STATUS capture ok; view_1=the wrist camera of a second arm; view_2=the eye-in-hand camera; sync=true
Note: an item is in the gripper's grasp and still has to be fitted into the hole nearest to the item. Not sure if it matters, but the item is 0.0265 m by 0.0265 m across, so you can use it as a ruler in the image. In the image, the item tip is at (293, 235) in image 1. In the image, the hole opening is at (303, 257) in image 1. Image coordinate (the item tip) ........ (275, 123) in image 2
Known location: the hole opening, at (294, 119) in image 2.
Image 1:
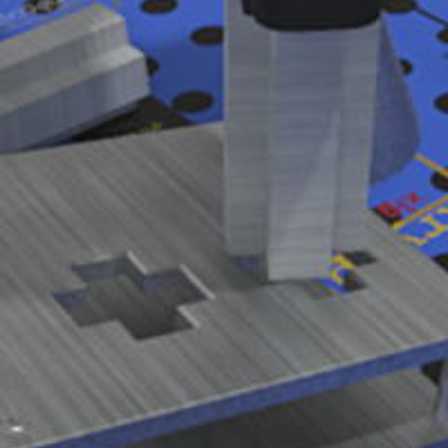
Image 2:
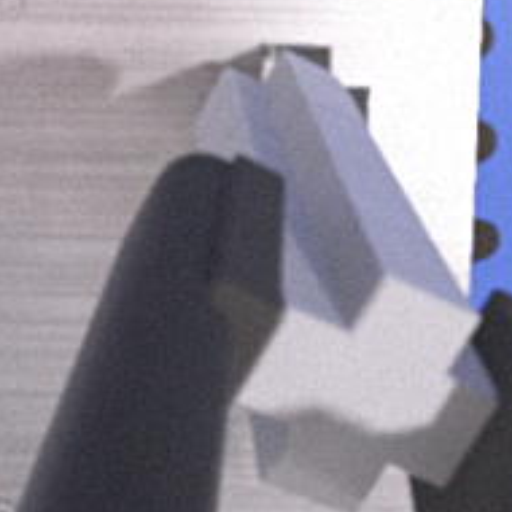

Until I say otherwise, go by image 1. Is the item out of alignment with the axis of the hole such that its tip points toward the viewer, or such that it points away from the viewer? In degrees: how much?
11° away

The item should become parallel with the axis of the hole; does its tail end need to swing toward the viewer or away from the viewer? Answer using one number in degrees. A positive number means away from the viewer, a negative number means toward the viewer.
+11

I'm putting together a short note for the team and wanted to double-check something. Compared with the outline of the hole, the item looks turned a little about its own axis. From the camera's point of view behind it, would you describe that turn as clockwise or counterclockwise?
Clockwise

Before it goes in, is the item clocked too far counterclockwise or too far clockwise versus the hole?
clockwise

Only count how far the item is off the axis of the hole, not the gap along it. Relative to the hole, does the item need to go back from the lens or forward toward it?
Forward toward the lens, 2.6 mm.

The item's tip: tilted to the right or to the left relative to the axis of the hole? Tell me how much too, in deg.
5° right

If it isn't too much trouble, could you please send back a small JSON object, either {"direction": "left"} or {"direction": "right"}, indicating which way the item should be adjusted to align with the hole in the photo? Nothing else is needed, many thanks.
{"direction": "right"}

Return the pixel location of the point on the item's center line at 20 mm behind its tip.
(296, 155)

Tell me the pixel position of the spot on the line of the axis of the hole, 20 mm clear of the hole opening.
(317, 167)

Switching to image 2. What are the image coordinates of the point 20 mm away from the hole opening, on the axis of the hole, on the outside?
(300, 138)

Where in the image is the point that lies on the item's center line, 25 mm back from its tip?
(294, 180)

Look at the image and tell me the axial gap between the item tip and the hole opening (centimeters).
0.31

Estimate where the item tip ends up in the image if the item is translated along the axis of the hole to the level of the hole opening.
(274, 121)

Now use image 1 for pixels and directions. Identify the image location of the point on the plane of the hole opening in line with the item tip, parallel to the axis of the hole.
(291, 248)
